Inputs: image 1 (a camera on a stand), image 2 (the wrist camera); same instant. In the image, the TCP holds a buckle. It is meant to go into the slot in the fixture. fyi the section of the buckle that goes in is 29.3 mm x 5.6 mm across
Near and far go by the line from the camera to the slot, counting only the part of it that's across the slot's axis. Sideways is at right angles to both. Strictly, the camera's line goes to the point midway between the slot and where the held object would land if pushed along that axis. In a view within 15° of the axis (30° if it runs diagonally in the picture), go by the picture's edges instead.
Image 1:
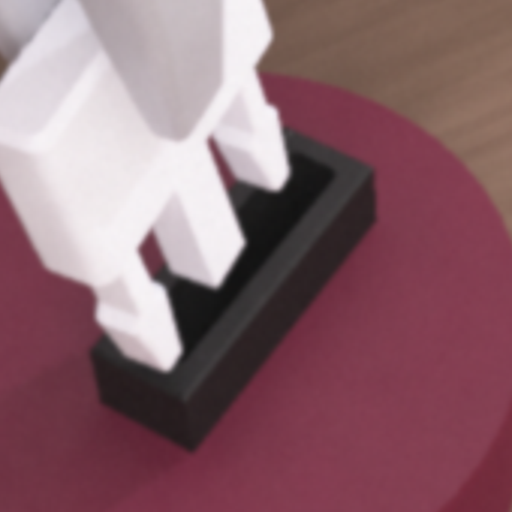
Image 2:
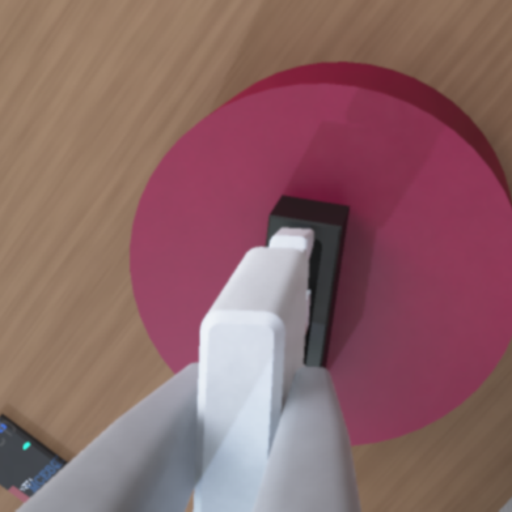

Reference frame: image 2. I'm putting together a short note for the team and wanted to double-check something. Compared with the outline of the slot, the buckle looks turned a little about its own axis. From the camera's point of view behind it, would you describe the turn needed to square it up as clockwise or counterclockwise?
Clockwise
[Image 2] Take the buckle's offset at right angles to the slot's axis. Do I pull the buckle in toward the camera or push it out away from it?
Push it out away from the camera, 4.3 mm.
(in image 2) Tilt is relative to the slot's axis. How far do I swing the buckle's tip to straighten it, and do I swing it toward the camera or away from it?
9°, toward the camera
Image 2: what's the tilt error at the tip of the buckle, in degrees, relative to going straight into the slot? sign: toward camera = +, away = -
-9°
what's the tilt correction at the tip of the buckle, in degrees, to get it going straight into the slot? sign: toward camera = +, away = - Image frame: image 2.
+9°
